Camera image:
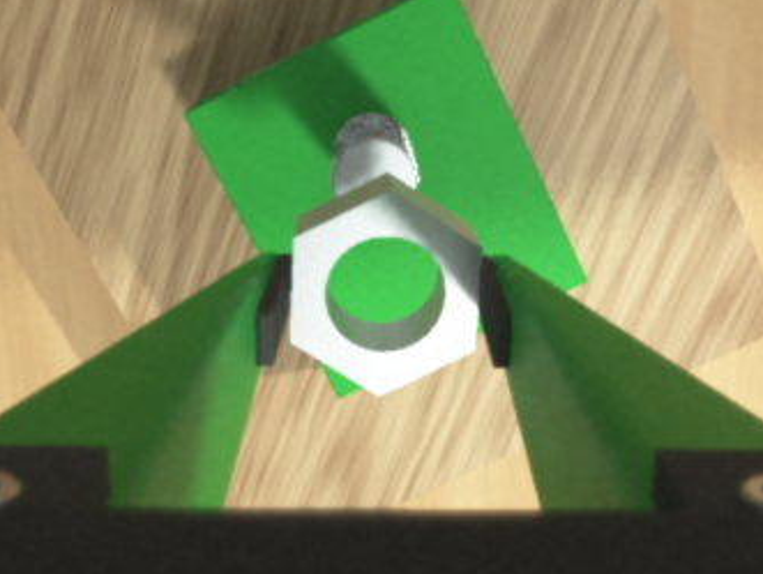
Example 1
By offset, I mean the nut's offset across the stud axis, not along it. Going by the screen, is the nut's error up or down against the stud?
The error is down on the screen.
